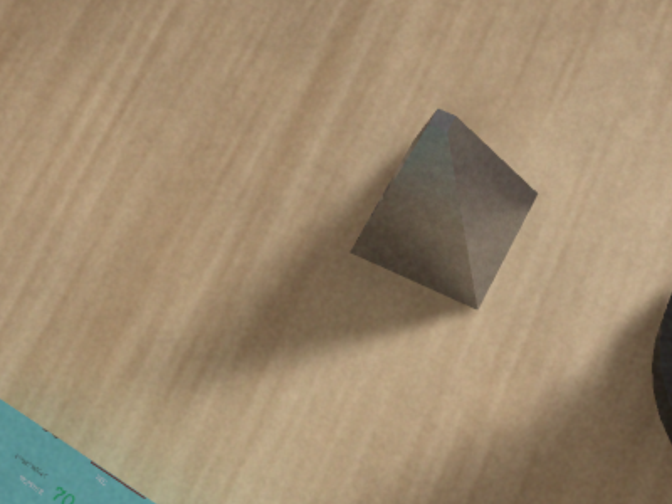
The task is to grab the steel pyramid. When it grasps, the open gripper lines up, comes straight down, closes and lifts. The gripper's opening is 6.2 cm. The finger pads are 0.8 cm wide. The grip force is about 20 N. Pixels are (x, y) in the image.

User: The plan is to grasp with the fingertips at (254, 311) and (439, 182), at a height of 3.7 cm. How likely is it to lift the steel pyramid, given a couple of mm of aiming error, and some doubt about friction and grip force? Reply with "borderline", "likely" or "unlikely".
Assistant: unlikely
